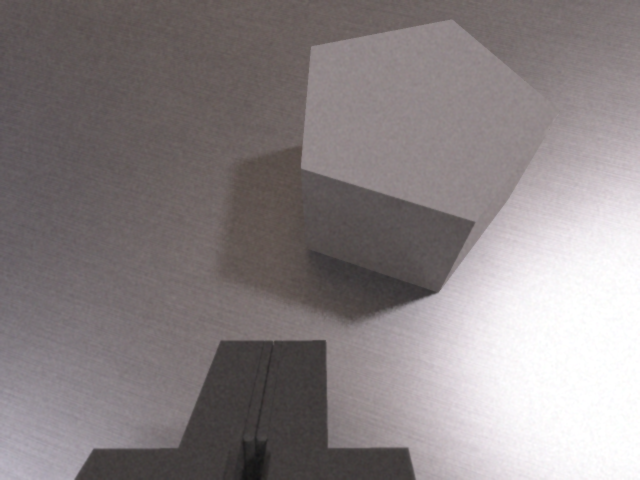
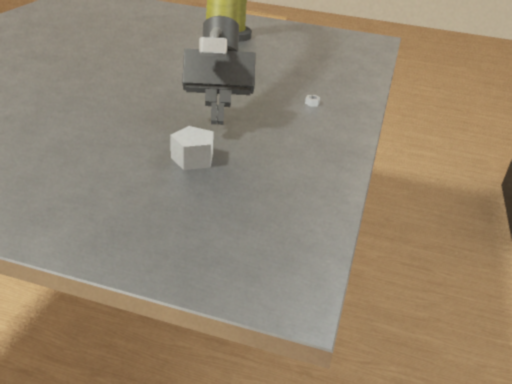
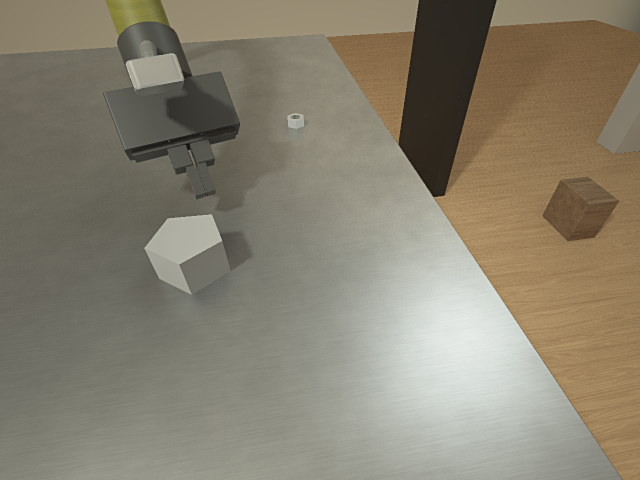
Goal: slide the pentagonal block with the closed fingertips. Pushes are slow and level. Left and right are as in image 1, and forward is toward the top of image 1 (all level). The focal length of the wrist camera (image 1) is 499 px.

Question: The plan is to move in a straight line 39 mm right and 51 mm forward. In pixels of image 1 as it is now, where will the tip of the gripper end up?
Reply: (434, 178)

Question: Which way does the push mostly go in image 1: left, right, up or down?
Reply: up

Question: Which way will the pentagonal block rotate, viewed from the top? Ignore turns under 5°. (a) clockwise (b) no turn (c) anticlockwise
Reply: c

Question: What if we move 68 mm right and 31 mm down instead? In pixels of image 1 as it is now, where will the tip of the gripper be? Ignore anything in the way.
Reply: (545, 406)

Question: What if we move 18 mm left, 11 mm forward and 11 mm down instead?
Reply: (203, 345)

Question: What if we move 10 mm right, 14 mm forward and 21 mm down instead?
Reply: (324, 343)

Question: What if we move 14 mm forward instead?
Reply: (277, 315)

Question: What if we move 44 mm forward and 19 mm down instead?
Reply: (287, 237)

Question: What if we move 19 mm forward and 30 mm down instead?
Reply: (287, 336)

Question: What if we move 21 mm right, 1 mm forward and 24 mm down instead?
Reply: (366, 397)
